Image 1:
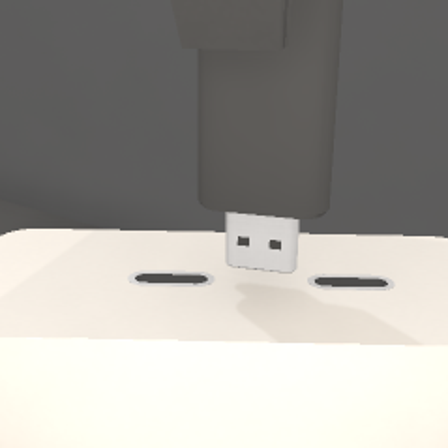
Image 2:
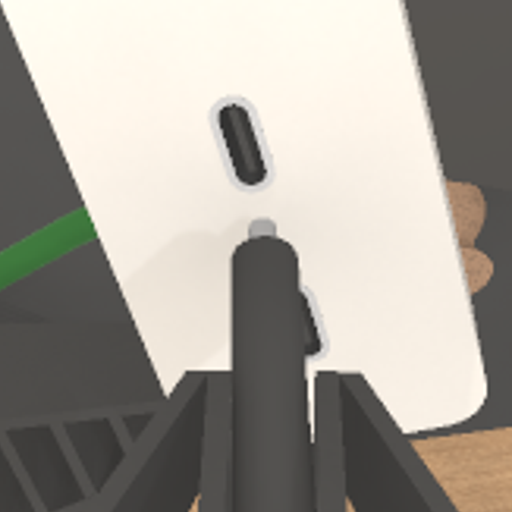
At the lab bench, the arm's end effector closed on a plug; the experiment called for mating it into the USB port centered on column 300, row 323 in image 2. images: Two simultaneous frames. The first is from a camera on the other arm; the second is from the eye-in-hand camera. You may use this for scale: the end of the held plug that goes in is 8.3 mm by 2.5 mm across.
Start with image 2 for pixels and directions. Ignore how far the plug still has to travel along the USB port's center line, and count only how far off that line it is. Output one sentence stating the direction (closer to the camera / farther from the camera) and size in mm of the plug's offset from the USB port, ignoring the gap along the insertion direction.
The plug is 10.0 mm closer to the camera.

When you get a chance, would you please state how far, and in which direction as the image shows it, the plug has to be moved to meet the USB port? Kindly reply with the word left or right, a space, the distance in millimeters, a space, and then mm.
right 3.5 mm

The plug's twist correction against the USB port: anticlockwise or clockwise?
The twist correction is anticlockwise.

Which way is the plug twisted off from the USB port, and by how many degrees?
Clockwise, 15°

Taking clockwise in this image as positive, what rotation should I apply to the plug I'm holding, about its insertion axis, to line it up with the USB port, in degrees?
-15°
